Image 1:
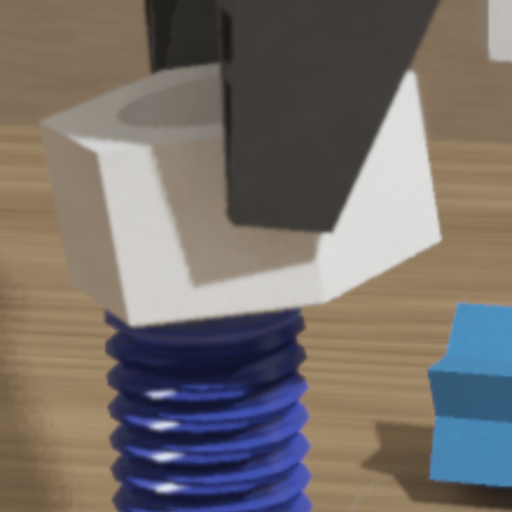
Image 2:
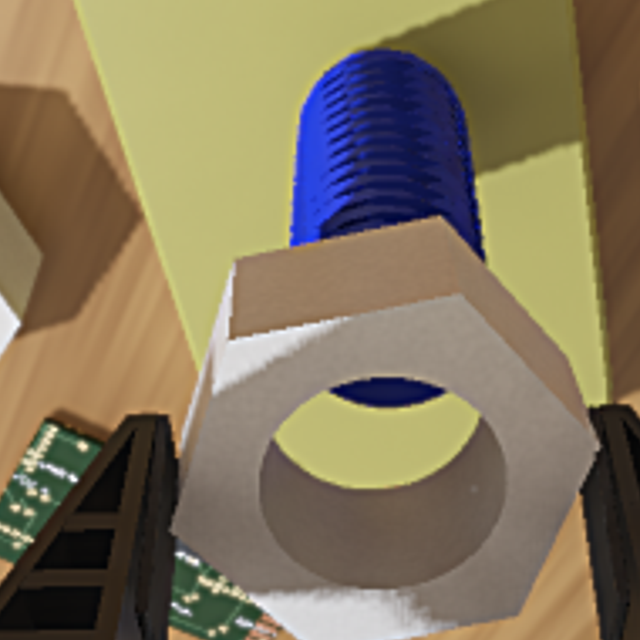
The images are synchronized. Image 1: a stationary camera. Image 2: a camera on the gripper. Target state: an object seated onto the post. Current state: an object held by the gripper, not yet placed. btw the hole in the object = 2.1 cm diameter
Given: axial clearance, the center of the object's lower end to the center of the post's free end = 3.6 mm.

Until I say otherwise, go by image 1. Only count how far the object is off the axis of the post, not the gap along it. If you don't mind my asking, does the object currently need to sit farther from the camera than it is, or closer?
farther
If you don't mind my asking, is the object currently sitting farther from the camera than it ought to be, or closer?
closer
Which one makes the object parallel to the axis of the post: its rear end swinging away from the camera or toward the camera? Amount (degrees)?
Toward, 1 degree
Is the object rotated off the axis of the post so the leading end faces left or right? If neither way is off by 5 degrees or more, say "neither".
Right
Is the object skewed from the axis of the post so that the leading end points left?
No
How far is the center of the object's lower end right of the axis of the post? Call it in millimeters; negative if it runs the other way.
5.1
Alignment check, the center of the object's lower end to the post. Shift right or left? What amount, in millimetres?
Left, 5.1 mm
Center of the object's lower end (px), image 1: [254, 265]
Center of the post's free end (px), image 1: [203, 301]
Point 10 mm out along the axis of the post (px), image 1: [199, 202]
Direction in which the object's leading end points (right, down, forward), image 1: [0.16, 0.96, 0.24]
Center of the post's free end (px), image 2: [389, 328]
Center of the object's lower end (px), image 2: [373, 394]
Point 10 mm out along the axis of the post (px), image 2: [391, 390]
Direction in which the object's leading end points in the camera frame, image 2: [-0.07, -0.55, 0.83]
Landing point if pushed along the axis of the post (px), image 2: [373, 372]
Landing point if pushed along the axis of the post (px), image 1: [255, 301]
